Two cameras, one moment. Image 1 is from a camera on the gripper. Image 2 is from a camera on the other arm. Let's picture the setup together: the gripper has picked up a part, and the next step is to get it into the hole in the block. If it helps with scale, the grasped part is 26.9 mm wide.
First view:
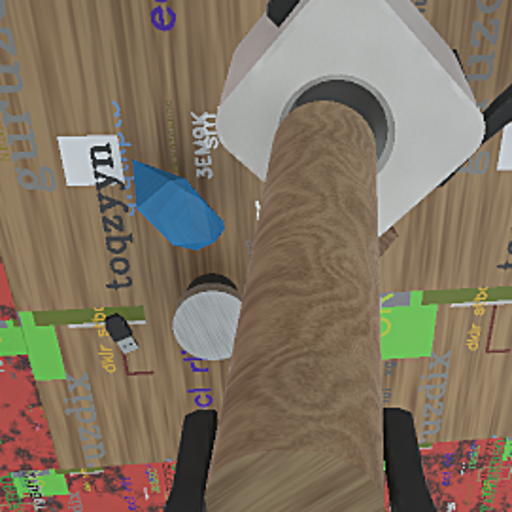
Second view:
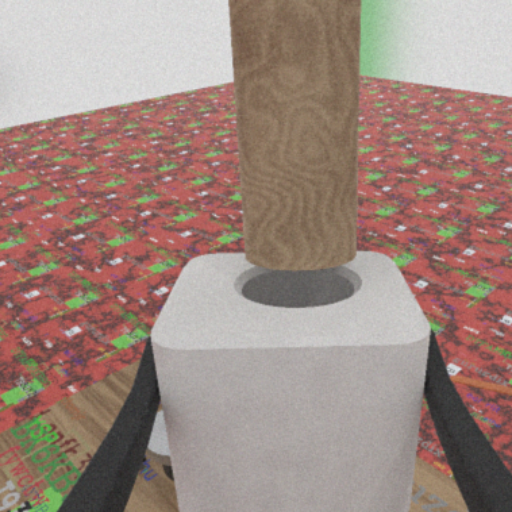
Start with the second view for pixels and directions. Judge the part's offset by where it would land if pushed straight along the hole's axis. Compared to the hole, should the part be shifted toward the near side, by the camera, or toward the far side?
Toward the near side, 3.8 mm.
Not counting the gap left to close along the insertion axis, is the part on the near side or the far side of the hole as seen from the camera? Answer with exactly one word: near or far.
far
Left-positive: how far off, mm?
-0.7 mm
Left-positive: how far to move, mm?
0.7 mm
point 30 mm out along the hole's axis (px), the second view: [296, 151]
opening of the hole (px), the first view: [336, 136]
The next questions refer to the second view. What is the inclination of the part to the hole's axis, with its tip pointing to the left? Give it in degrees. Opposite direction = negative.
-0.6
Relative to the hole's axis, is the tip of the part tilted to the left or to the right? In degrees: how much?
0.6° right
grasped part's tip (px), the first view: [323, 153]
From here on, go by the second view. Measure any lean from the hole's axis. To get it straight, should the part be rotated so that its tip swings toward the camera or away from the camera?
Away from the camera
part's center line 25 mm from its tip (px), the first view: [319, 203]
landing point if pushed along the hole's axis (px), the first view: [323, 144]
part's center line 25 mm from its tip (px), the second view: [298, 146]
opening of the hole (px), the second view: [298, 281]
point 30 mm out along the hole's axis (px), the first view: [338, 188]
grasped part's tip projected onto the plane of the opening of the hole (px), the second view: [301, 275]
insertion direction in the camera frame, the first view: [0.01, -0.68, 0.73]
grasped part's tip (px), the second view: [300, 254]
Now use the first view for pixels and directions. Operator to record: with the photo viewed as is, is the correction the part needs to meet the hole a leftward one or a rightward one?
Rightward
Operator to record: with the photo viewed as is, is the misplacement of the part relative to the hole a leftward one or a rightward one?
Leftward
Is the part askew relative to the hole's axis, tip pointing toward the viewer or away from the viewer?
toward
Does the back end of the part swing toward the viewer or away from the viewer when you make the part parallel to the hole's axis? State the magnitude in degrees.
3.3° toward
